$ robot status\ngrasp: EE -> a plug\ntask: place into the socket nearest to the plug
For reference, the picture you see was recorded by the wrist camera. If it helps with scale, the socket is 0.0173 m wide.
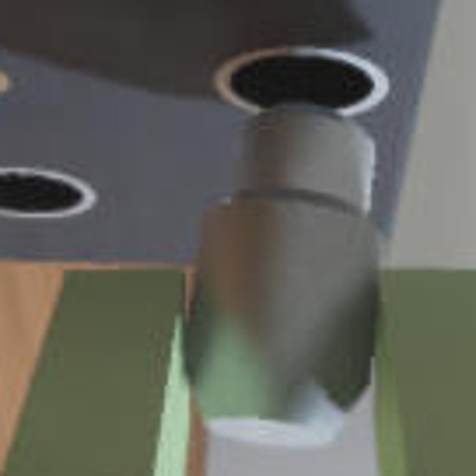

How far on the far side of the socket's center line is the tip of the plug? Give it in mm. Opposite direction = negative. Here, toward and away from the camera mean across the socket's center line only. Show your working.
Tip at (307,123), socket at (301,84)
Gap along the axis ≈ 3.5 mm
Pushed straight in, it lands at (308,96)
Its miss has a component of 11.6 px further from the camera
Scale that way ≈ 3.45 px/mm
Offset = 11.6 / 3.45 = 3.4 mm
Final answer: +3.4
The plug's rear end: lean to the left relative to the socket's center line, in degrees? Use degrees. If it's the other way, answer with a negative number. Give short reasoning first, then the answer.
Tip at (307,123)
30 mm back along its center line: (276,366)
If it were straight, that would be at (301,367)
The difference has a component of 25.4 px to the left
At about 8.83 px/mm, that's 25.4 / 8.83 = 2.9 mm
Its rear end leans asin(2.9 / 30) = 6° that way, so its tip points to the right
Final answer: +6
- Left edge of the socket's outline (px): (228,83)
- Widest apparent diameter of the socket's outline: 146 px
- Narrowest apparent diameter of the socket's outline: 60 px
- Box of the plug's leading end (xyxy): [259, 103, 356, 142]
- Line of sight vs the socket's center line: 65°
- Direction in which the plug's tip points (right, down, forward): [0.12, -0.96, 0.24]
